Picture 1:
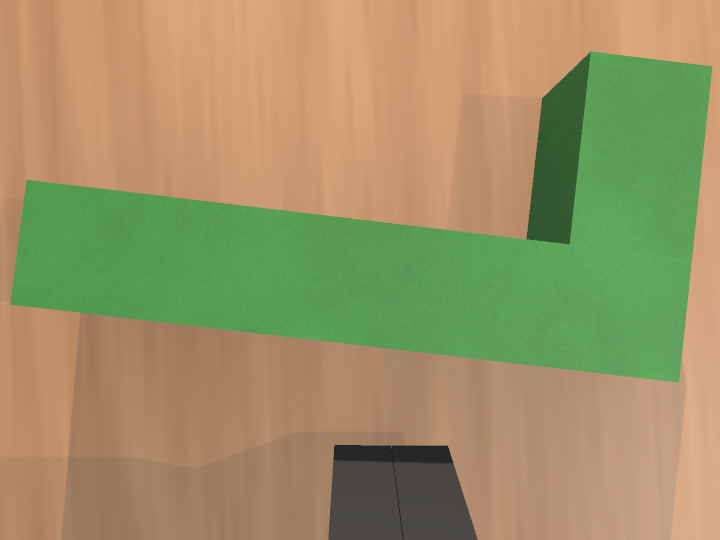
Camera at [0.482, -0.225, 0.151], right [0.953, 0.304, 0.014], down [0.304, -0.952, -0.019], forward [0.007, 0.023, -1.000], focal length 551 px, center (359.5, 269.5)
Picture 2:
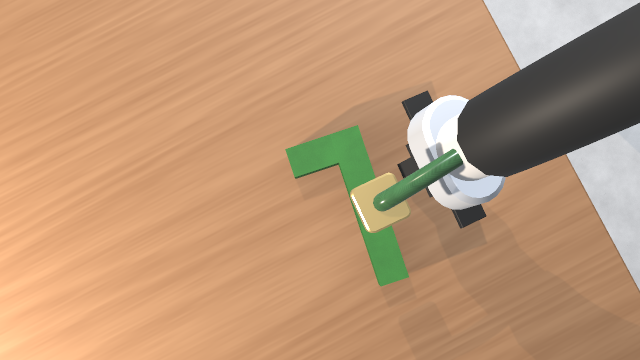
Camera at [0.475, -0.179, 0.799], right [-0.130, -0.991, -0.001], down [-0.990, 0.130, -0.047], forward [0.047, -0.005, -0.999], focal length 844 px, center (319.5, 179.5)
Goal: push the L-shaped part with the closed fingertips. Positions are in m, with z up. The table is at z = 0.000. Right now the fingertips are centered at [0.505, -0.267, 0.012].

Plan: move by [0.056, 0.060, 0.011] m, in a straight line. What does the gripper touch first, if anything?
The L-shaped part
